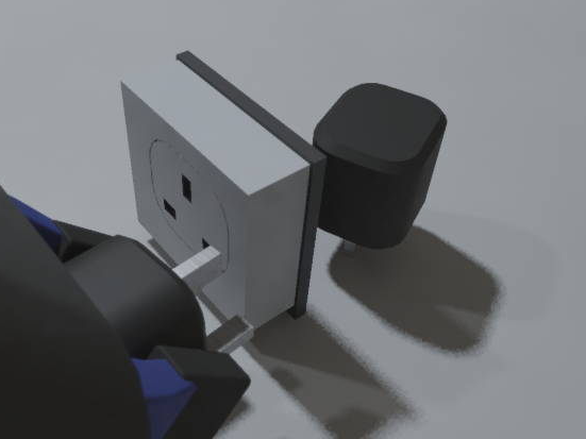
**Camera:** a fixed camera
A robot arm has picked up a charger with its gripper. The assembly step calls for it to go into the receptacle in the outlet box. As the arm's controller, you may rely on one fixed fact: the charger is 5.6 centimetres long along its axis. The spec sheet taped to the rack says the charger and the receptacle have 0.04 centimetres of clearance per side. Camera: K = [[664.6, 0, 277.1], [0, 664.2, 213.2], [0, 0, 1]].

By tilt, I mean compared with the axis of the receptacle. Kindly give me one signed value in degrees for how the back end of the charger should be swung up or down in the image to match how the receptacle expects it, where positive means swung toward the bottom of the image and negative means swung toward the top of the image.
-4°
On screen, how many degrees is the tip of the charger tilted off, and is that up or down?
4°, up
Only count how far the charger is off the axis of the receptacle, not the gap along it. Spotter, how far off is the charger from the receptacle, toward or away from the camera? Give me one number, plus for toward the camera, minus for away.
+21.0 mm
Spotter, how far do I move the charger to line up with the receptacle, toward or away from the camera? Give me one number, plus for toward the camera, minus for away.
-21.0 mm
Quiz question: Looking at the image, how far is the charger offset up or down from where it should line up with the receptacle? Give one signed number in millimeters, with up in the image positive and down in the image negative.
-22.5 mm
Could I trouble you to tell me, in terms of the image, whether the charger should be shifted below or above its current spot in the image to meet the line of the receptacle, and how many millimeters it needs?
Above, 22.5 mm
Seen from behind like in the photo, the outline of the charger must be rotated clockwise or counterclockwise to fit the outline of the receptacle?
clockwise
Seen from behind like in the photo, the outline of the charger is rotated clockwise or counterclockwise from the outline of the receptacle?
counterclockwise
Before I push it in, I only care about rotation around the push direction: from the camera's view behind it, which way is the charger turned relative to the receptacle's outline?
Counterclockwise
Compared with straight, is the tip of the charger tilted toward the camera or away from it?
The tip is tilted 3° away from the camera.
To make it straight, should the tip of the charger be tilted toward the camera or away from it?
The tip should be tilted 3° toward the camera.
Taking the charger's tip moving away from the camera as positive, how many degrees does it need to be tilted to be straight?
-3°
